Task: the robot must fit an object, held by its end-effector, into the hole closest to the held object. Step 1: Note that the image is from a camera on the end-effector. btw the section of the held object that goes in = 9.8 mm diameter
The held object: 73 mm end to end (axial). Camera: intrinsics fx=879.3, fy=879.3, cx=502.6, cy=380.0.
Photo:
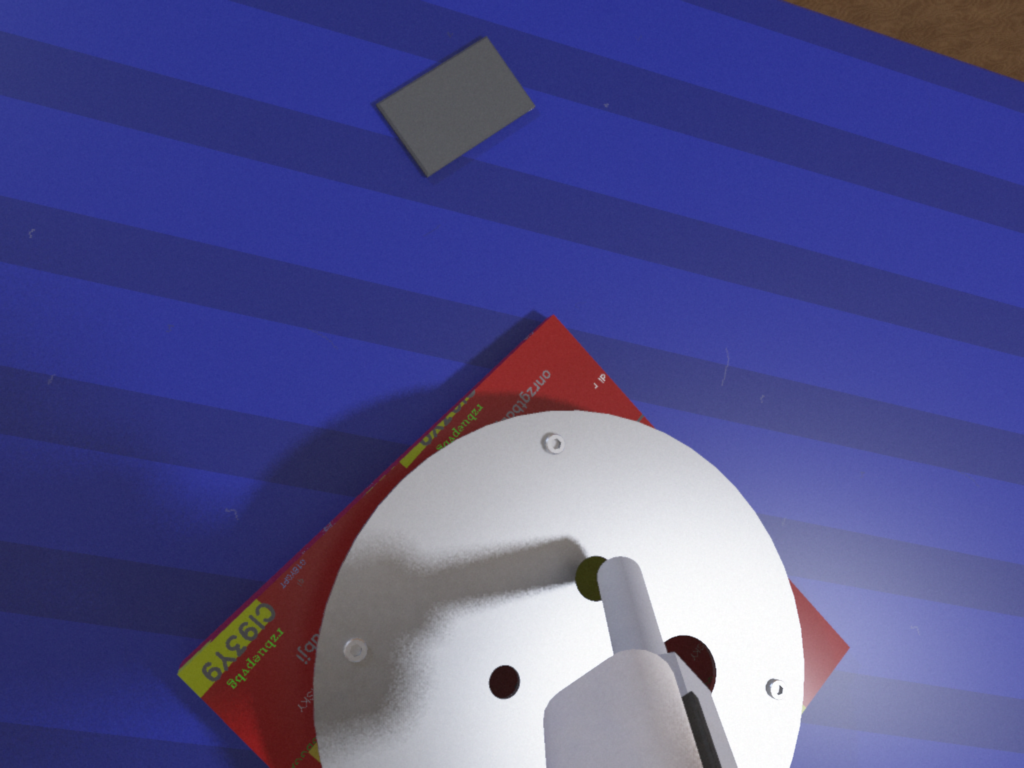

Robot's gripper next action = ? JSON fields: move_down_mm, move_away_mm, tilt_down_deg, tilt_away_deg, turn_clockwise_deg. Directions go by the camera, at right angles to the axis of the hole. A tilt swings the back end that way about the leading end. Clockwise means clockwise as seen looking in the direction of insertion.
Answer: {"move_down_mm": 1.2, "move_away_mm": -0.9, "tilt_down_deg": -28, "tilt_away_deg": 13, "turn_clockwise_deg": 0}
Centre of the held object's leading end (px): (619, 576)
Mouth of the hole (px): (596, 578)
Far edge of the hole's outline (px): (616, 581)
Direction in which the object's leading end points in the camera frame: [0.00, -0.28, 0.96]
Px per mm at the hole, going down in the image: 4.5
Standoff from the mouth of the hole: 10 mm
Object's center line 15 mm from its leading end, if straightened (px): (651, 581)
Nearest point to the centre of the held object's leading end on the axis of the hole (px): (615, 581)
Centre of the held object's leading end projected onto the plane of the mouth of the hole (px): (600, 573)
